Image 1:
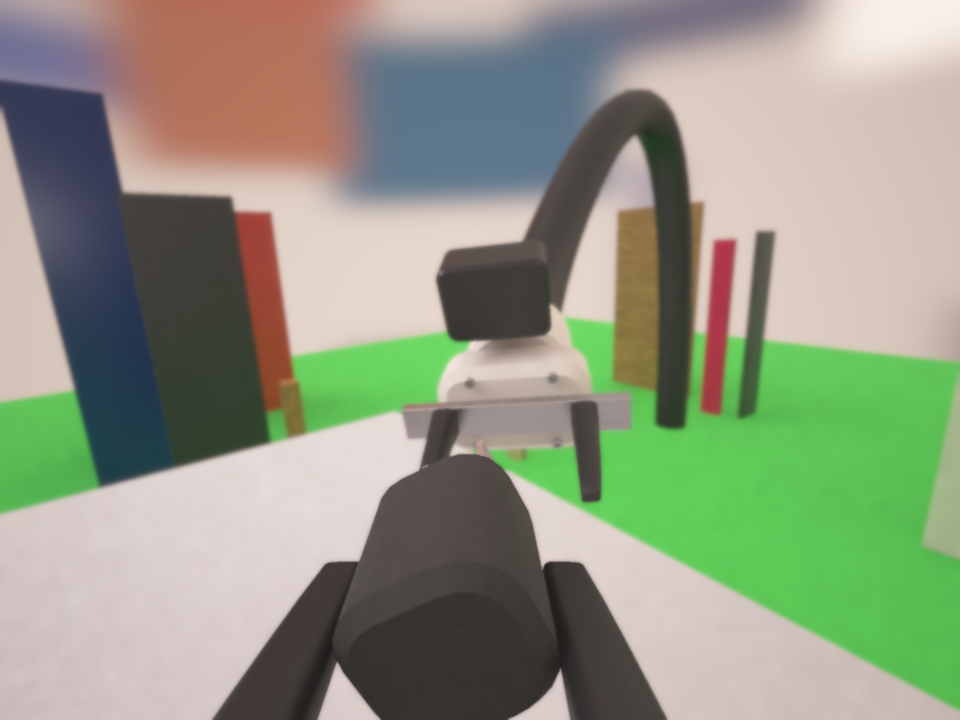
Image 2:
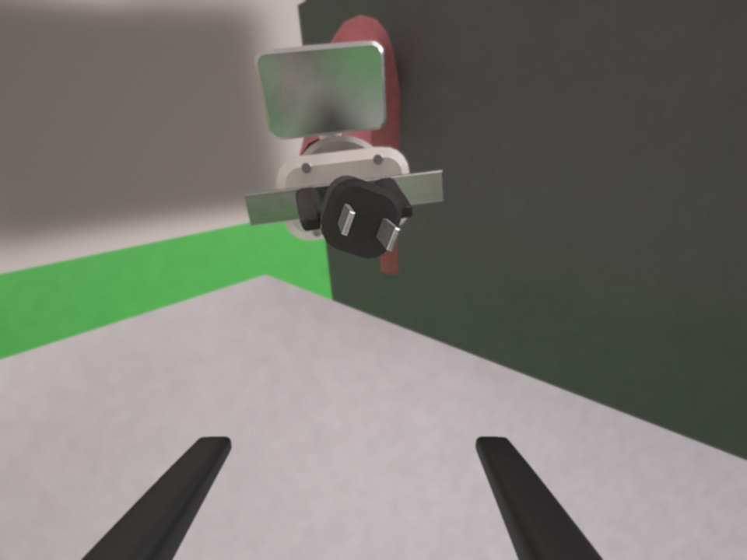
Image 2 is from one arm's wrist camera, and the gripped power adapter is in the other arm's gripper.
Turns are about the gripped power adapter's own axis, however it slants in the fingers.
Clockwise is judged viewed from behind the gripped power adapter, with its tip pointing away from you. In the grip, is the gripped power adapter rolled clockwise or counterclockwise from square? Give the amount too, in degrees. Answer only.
Counterclockwise, 27°
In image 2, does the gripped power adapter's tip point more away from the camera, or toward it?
Toward
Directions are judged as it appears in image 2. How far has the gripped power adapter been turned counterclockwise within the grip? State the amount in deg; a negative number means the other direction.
-27
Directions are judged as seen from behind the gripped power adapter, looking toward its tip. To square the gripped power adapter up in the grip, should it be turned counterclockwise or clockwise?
Clockwise
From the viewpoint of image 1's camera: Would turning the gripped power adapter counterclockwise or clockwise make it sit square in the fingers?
Clockwise
